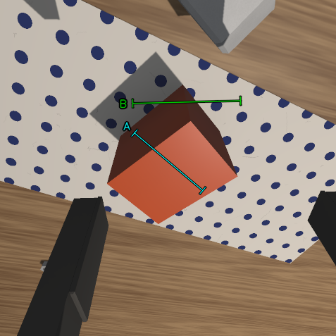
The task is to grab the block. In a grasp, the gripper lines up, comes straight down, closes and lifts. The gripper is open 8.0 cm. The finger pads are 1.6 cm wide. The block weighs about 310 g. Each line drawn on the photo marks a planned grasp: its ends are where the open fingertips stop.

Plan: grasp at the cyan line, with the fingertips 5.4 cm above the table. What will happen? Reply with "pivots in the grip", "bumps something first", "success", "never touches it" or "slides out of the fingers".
success
